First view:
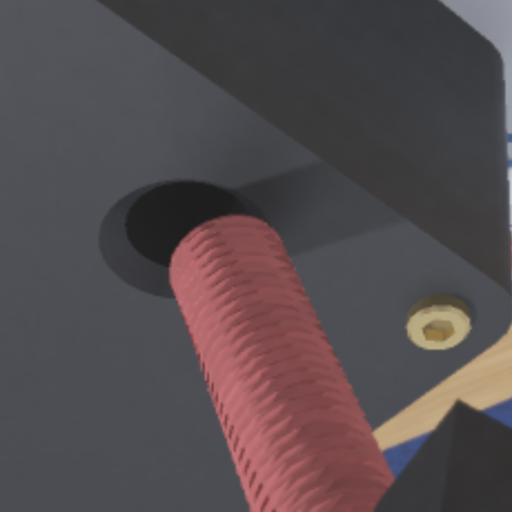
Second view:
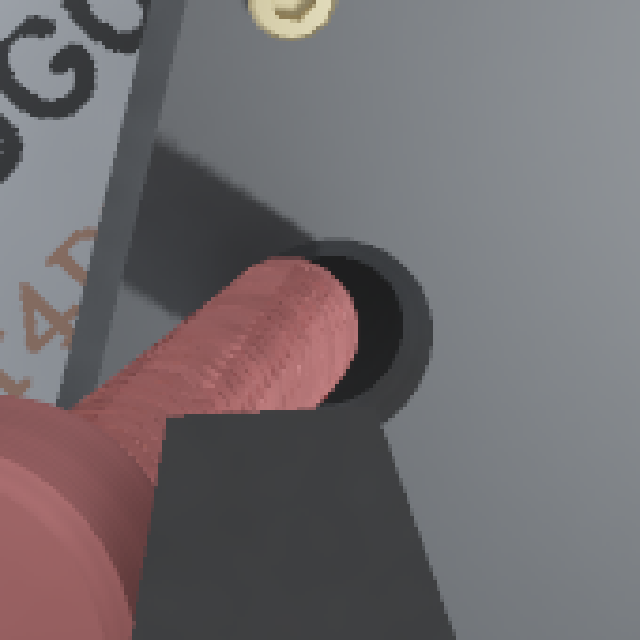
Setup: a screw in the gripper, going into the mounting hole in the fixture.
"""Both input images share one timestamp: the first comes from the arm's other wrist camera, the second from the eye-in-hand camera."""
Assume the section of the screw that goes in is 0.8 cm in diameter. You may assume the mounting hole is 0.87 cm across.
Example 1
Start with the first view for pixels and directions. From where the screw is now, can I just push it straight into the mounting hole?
Not yet. Tilt the screw's rear end 15° left and 14° to the far side, pivoting on its leading end. Shift the screw 3 mm left and 1 mm to the far side. Then push it straight in.
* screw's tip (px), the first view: [226, 260]
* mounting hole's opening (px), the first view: [186, 240]
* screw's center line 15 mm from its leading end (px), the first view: [274, 376]
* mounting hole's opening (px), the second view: [328, 341]
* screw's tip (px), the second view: [290, 328]
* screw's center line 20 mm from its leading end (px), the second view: [174, 435]
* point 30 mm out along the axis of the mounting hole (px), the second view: [377, 613]
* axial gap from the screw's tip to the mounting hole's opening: 3 mm
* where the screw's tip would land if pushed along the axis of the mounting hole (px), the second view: [286, 306]
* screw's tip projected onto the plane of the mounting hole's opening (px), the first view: [230, 230]
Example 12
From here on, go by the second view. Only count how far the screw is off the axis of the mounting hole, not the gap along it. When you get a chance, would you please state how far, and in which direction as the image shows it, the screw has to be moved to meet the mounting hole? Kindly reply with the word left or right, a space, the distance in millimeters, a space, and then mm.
right 2 mm
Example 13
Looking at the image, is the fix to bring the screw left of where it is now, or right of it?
The fix is to bring it right.
